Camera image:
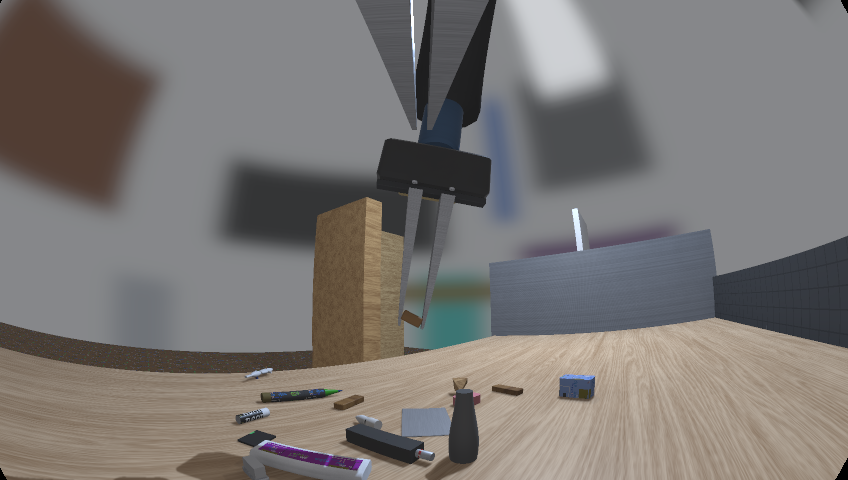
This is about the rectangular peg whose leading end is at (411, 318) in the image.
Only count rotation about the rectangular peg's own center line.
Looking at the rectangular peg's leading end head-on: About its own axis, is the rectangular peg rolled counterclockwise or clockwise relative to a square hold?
Clockwise
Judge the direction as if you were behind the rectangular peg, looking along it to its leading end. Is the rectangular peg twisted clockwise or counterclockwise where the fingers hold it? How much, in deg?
Counterclockwise, 19 deg
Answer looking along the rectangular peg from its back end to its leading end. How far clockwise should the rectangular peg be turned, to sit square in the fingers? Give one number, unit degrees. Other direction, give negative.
19
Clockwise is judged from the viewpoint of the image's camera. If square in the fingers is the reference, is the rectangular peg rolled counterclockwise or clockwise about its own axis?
Clockwise
